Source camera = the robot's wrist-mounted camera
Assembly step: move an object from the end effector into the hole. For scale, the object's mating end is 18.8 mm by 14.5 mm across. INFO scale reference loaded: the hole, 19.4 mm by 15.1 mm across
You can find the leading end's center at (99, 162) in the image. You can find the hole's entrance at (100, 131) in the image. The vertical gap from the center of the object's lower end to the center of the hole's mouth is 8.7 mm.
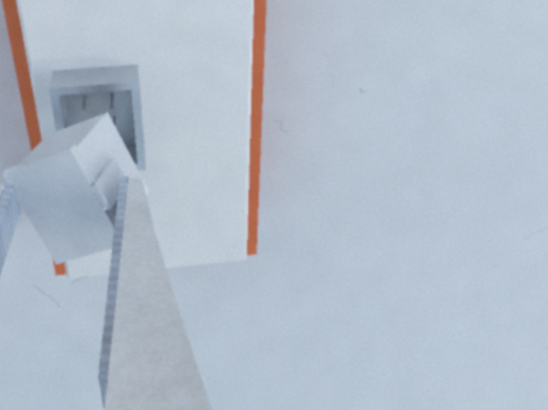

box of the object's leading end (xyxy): [49, 111, 149, 208]
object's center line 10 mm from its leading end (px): (80, 186)
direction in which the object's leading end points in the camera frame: [0.20, -0.36, 0.91]
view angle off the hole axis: 33°
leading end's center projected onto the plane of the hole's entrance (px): (100, 138)
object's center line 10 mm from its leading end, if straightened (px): (98, 192)
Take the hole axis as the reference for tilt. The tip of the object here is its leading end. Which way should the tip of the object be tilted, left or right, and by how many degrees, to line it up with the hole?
Left, 20 degrees
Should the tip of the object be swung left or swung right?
It should be swung left.
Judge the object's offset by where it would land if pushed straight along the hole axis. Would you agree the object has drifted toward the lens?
No
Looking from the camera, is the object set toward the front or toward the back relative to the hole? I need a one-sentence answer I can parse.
It is set toward the back.
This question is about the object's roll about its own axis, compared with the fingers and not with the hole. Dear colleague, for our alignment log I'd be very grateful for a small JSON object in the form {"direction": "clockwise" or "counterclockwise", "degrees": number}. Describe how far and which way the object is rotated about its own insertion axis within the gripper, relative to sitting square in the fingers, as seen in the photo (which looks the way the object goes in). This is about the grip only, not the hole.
{"direction": "counterclockwise", "degrees": 24}
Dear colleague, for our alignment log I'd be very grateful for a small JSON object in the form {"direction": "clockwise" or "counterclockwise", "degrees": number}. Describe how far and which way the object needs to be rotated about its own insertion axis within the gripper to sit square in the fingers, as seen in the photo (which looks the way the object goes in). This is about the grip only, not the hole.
{"direction": "clockwise", "degrees": 24}
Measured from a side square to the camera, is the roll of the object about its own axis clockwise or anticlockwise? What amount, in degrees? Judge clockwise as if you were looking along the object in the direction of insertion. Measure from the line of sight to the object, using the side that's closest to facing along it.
29° clockwise
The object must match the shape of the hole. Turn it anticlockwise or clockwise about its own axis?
clockwise
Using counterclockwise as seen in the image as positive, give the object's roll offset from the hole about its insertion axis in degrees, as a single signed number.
24
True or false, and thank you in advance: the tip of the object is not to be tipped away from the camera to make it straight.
True
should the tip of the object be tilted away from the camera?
no
